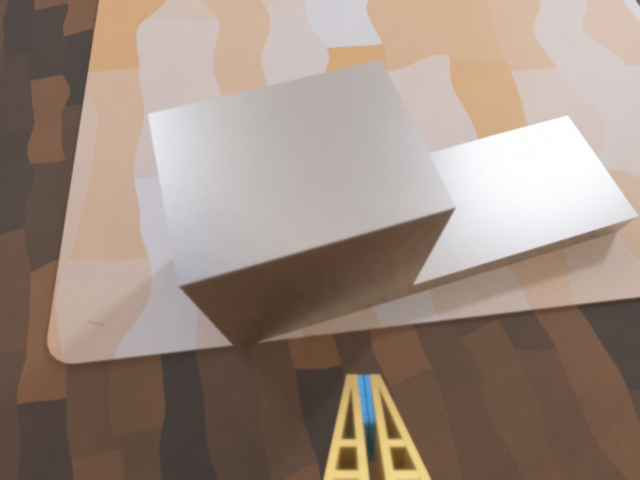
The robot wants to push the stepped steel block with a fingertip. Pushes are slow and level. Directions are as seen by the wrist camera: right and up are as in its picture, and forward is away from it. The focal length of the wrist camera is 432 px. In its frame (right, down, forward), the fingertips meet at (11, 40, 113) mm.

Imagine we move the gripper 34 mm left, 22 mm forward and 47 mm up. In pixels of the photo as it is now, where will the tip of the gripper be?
(247, 219)

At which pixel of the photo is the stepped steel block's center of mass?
(347, 216)

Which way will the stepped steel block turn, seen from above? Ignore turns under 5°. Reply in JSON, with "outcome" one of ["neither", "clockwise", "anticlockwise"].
{"outcome": "clockwise"}

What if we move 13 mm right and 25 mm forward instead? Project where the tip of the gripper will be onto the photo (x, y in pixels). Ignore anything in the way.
(394, 365)

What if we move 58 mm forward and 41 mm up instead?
(348, 237)

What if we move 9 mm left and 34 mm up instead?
(327, 264)

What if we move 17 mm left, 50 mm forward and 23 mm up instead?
(305, 285)

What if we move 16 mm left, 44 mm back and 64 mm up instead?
(287, 92)

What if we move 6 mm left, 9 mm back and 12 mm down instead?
(339, 454)

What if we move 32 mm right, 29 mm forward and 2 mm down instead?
(450, 369)

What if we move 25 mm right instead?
(459, 393)
